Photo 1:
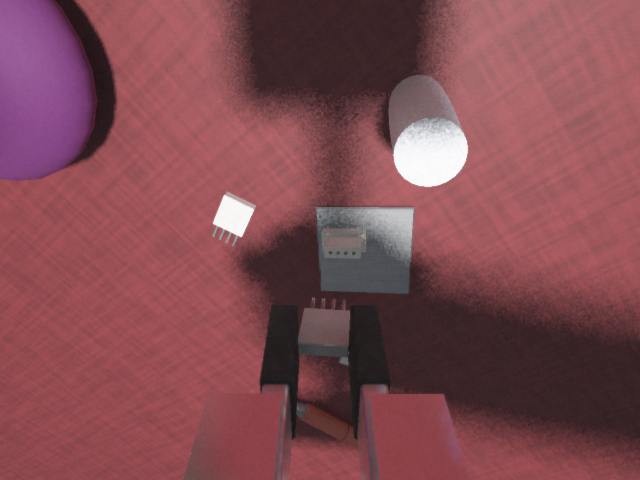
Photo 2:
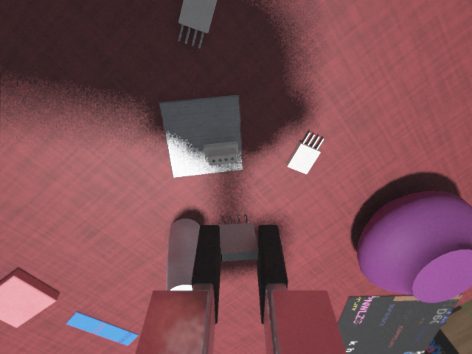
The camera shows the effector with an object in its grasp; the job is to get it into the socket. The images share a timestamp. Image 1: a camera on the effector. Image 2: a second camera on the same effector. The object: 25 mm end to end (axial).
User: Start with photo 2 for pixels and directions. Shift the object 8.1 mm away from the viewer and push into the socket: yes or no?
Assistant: No. That move goes the wrong way. Swing the object's tail end 3° to the right and 3° toward the viewer, pivoting on its tip. Roll it 3° anticlockwise, as seen from its tail end. Shift the object 8.1 mm toward the viewer. Then guide it straight in.
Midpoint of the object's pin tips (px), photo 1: [328, 300]
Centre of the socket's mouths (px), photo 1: [342, 253]
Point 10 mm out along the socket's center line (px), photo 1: [340, 266]
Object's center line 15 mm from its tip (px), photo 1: [325, 328]
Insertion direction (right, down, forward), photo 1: [0.13, -0.51, 0.85]
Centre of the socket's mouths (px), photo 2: [223, 160]
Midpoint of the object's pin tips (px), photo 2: [234, 215]
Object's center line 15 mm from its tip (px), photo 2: [237, 238]
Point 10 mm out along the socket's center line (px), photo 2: [224, 168]
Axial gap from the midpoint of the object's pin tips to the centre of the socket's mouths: 42.7 mm
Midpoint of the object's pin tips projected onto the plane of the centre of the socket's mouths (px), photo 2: [225, 172]
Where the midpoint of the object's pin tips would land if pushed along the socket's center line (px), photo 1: [340, 237]

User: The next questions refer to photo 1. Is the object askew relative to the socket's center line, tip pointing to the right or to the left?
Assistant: Left

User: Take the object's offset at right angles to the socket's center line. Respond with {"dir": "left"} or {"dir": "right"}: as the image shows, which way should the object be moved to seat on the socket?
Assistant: {"dir": "right"}

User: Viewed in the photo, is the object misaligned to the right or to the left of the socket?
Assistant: Left
